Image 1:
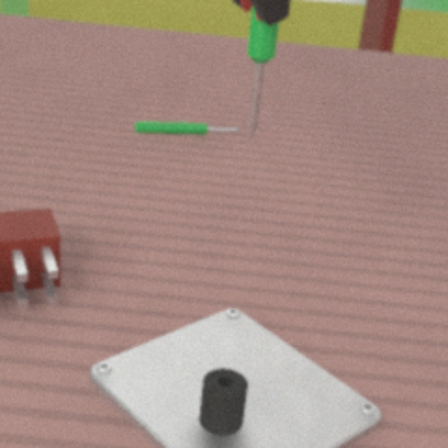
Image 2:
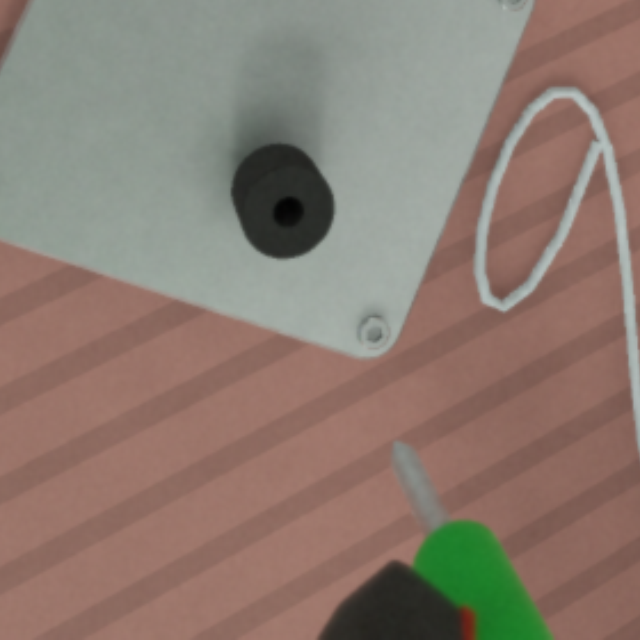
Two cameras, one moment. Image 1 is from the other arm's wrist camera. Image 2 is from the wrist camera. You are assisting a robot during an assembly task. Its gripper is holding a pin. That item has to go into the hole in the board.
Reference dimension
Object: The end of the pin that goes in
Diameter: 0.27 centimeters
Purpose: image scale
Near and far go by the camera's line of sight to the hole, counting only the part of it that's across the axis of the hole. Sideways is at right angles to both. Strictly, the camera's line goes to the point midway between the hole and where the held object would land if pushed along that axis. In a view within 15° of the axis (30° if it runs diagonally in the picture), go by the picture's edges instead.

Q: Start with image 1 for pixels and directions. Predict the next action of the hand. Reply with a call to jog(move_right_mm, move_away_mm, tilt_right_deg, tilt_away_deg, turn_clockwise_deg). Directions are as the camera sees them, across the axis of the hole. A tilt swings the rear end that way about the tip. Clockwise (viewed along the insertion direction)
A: jog(0.8, 0.3, 0, 0, 0)
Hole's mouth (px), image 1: (225, 381)
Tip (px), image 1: (251, 139)
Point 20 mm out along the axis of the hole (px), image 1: (231, 331)
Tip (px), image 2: (395, 442)
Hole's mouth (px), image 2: (288, 212)
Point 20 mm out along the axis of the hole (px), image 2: (306, 247)
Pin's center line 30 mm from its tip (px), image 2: (477, 608)
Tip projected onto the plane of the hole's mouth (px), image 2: (284, 216)
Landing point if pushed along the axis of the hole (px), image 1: (223, 381)
